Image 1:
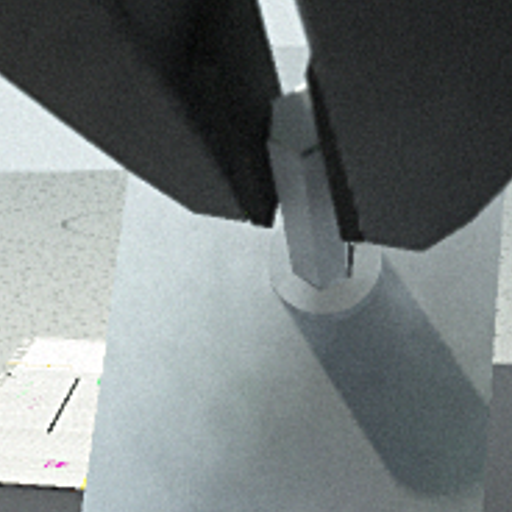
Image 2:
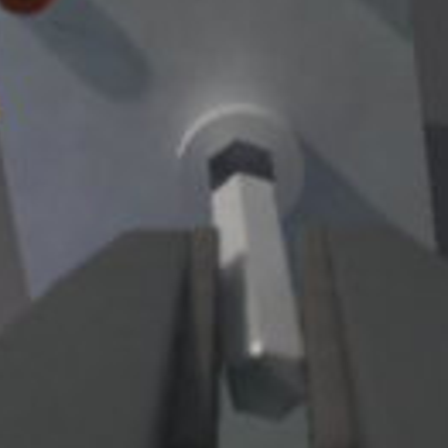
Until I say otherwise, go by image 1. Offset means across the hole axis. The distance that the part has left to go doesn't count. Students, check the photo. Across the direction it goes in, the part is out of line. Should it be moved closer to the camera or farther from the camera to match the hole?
Farther
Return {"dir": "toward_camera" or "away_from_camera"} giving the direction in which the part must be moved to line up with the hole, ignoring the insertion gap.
{"dir": "away_from_camera"}
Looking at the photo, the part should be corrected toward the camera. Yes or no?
No
